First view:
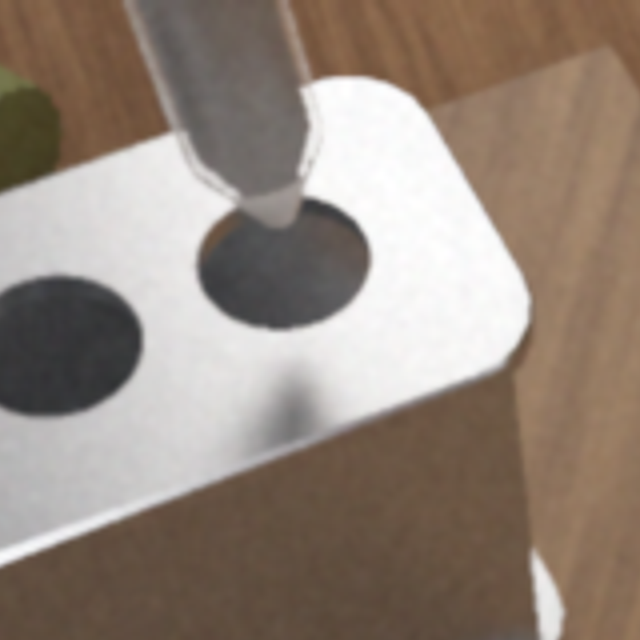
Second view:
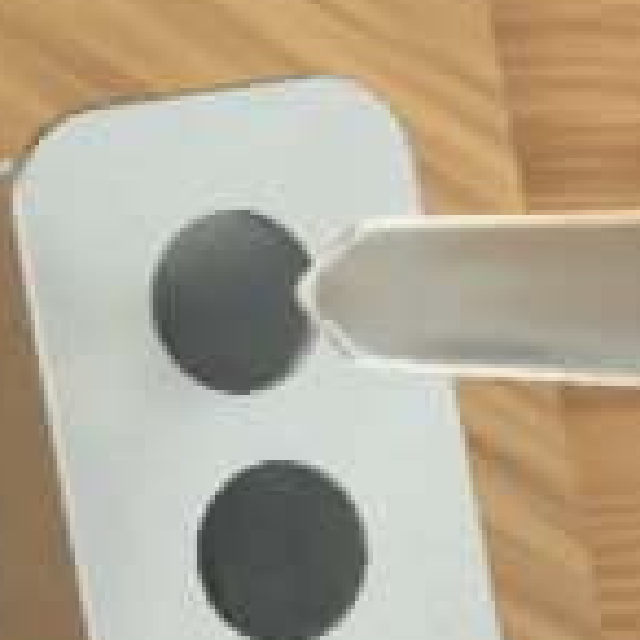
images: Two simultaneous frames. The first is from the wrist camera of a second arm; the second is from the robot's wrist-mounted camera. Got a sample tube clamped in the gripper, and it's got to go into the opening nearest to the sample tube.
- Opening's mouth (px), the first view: (284, 261)
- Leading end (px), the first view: (278, 213)
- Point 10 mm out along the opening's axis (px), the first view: (265, 167)
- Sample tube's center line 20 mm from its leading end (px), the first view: (218, 35)
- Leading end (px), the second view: (312, 291)
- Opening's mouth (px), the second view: (237, 301)
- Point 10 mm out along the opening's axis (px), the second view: (294, 290)
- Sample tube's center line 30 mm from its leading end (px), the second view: (564, 297)
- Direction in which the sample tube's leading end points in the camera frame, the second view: [-0.38, 0.00, 0.92]
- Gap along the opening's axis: 8 mm
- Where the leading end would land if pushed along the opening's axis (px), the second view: (267, 300)
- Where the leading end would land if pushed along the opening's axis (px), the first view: (292, 284)
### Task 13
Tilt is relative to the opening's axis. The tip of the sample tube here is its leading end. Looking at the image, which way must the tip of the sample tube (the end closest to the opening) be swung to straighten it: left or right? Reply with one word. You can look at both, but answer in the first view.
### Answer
left
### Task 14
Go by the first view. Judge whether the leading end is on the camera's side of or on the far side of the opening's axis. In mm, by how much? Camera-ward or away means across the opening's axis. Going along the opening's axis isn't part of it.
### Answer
Camera's side, 2 mm
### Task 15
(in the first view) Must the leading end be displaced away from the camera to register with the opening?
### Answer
Yes
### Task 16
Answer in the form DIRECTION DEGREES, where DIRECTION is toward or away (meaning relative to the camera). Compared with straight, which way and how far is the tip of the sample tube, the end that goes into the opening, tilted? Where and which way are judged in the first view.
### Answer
away 6.1
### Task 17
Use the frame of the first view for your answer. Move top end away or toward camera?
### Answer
away
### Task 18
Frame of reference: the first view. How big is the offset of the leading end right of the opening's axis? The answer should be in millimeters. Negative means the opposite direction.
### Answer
0
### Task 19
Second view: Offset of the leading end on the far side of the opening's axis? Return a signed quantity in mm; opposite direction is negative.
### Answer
2
